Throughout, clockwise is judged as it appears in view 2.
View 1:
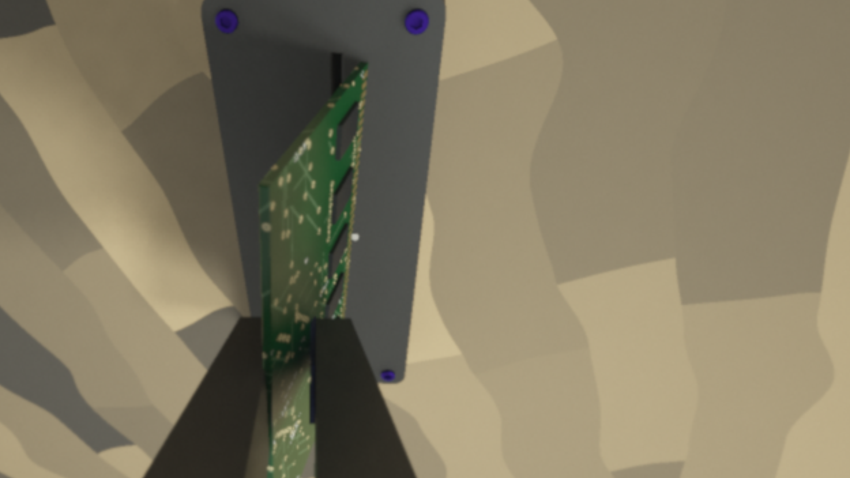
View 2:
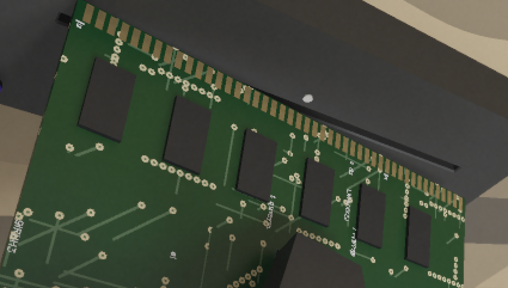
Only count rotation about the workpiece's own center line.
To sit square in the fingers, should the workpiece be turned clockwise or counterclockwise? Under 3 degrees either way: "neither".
neither
